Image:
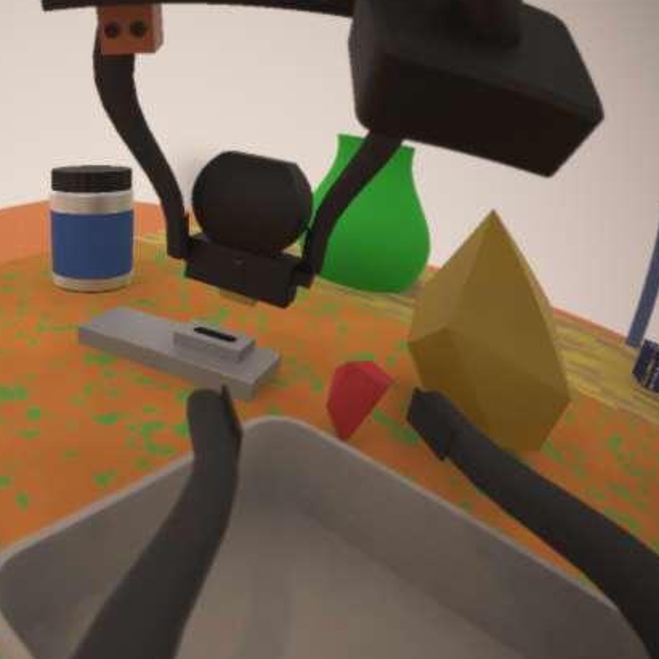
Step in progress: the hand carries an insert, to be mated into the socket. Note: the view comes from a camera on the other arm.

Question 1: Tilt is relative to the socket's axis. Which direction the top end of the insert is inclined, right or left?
It is inclined to the right.
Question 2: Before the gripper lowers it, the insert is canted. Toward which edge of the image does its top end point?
Right
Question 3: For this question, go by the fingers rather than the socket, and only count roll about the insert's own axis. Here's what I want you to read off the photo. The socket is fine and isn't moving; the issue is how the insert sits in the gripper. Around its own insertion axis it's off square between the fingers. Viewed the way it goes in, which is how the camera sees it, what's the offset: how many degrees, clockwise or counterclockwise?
20 degrees clockwise
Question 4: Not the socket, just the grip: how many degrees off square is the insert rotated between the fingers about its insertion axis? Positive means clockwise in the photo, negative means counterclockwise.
20°
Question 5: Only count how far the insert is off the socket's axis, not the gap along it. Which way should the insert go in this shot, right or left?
It should go left.
